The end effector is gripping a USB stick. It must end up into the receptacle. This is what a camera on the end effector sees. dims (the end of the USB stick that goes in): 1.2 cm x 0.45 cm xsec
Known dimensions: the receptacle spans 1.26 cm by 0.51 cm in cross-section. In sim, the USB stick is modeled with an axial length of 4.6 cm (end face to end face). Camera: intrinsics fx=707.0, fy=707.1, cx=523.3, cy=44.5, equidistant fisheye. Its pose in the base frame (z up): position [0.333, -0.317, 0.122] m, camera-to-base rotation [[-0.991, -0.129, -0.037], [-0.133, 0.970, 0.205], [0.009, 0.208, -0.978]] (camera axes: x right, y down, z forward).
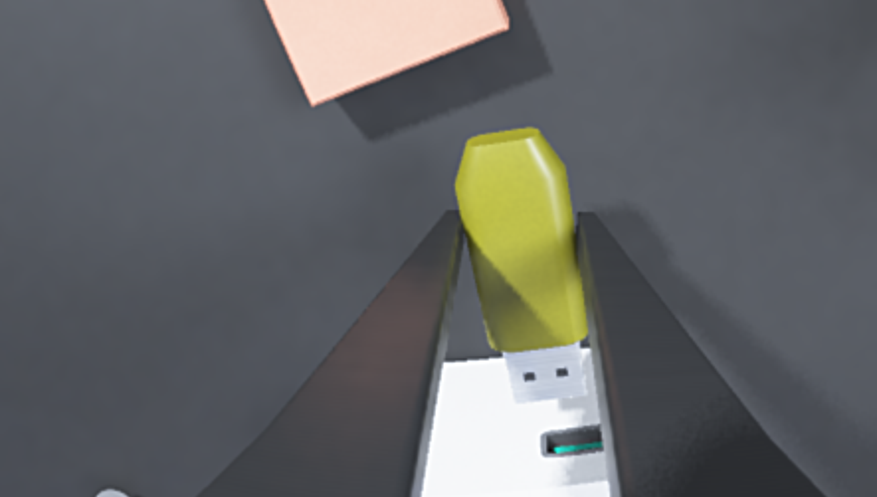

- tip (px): [550, 393]

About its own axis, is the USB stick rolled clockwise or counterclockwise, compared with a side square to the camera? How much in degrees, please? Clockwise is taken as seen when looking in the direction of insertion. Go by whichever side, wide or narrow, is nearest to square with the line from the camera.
clockwise, 5°

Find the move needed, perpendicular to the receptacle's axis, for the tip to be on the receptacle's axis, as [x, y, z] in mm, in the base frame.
[-4.1, -1.1, 0.6]

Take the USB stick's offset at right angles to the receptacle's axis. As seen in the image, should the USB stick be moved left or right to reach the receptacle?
Right
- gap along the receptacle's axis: 11.7 mm

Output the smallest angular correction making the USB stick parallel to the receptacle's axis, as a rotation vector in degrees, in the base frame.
[-2, -1, -2]

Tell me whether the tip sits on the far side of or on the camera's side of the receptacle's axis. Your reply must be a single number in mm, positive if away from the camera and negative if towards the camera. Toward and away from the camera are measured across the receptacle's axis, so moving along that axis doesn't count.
+0.7
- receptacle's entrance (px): [582, 440]

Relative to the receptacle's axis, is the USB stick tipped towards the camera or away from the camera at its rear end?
away

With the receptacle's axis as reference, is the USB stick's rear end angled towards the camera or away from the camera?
away

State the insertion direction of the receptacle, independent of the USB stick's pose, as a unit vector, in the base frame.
[-0.26, 0.96, 0.00]
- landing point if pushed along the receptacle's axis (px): [558, 440]
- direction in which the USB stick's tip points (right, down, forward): [0.16, 0.97, 0.16]

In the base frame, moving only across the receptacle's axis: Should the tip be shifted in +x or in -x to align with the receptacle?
-x
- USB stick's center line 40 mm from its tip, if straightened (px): [518, 179]

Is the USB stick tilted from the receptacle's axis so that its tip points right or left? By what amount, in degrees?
right, 2°
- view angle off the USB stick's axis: 52°

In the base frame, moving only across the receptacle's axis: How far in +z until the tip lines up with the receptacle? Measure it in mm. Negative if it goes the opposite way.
+0.6
